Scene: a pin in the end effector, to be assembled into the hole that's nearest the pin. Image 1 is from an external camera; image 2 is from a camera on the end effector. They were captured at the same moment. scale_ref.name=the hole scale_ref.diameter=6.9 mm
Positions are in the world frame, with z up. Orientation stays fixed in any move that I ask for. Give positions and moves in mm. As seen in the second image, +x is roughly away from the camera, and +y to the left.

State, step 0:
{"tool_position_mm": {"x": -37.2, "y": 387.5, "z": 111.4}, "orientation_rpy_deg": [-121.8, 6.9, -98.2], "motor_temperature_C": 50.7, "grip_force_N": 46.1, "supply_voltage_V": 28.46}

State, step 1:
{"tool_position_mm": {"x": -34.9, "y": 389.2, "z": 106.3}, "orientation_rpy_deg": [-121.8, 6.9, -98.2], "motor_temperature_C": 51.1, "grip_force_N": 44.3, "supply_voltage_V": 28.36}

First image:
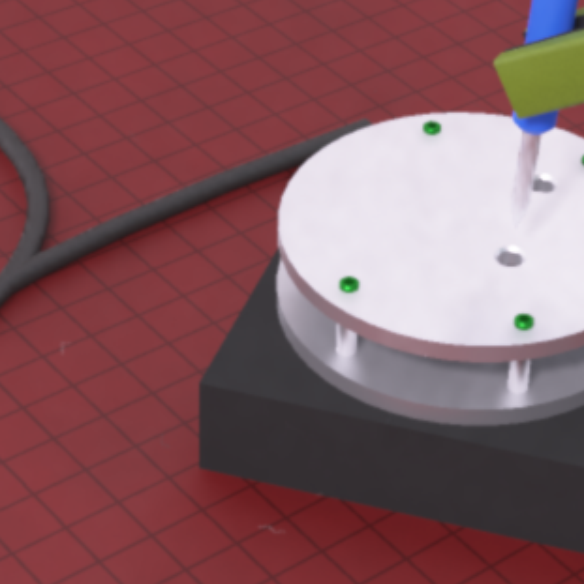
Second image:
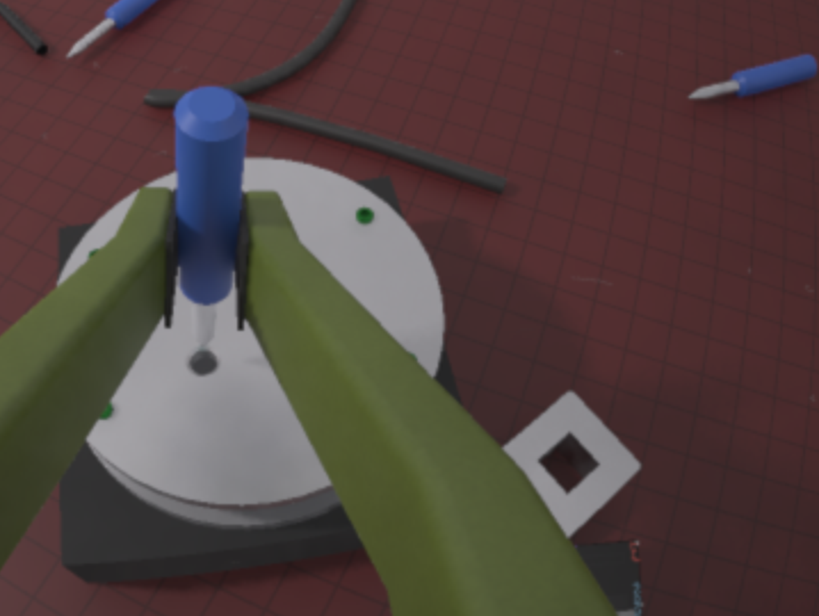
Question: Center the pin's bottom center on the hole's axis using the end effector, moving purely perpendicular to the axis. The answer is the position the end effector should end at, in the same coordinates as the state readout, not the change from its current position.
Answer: {"x": -34.4, "y": 390.1, "z": 106.3}
